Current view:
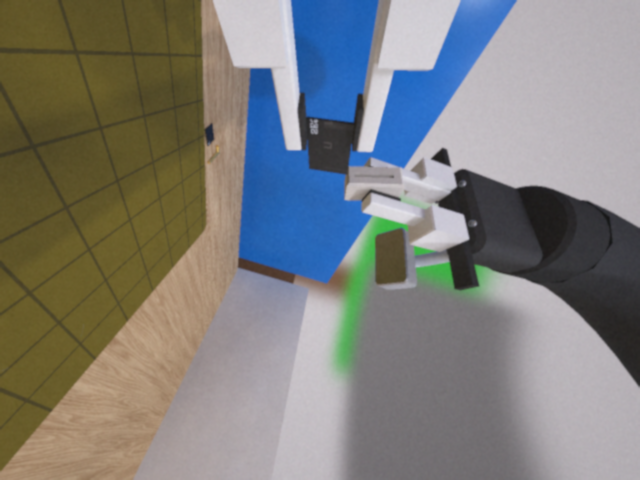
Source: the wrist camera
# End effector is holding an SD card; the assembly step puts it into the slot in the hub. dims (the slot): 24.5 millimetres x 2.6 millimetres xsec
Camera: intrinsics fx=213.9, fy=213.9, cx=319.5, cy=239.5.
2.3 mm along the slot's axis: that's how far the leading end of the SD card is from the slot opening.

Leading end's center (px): (328, 170)
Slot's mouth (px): (374, 175)
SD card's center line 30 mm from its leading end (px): (329, 124)
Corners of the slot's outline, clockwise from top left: (354, 173), (393, 174), (393, 177), (354, 176)
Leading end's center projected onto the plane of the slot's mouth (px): (328, 173)
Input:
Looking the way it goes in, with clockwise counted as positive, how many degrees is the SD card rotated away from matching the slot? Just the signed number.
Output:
+10
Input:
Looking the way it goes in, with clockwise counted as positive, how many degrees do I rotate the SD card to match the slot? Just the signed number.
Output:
-10
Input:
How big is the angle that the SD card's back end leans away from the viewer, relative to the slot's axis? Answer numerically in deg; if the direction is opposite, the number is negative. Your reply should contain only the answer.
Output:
+4
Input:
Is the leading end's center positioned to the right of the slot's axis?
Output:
No
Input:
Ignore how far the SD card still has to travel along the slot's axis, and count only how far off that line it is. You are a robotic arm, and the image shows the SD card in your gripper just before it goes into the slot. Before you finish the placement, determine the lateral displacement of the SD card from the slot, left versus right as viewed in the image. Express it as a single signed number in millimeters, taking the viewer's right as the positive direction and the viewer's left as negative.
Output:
-28.5 mm
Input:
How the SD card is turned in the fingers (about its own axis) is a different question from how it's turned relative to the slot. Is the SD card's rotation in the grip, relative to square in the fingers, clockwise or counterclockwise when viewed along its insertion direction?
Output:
Clockwise
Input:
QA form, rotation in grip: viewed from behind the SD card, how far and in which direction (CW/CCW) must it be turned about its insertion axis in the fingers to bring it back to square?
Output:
10° CCW
